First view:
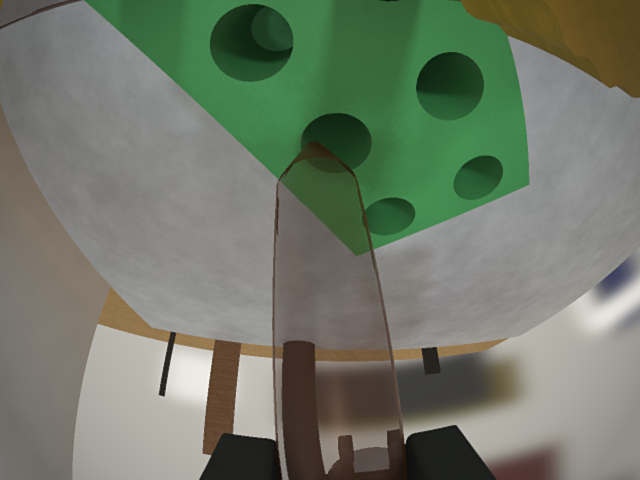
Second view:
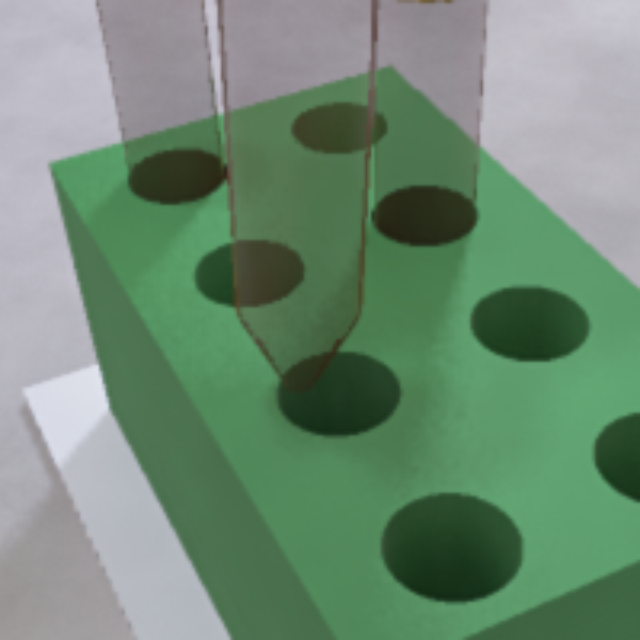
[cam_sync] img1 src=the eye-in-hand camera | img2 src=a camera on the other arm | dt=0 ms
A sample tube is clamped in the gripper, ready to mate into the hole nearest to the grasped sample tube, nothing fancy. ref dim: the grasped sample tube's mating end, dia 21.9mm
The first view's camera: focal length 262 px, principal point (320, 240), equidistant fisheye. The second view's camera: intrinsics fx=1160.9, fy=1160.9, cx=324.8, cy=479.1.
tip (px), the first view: (313, 147)
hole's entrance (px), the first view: (336, 145)
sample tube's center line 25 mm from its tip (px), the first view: (318, 204)
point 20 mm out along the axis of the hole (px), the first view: (339, 182)
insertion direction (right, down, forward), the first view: [0.00, -0.78, 0.63]
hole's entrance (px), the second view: (338, 392)
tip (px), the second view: (299, 382)
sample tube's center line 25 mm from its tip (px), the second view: (298, 281)
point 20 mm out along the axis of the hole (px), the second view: (334, 308)
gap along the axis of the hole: 1.9 mm
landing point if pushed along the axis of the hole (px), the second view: (299, 389)
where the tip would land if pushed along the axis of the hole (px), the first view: (313, 144)
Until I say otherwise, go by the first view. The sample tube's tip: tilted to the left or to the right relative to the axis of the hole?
left
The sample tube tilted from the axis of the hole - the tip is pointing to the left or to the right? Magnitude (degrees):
left, 4°
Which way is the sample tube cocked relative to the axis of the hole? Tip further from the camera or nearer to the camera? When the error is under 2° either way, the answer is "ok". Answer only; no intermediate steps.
nearer
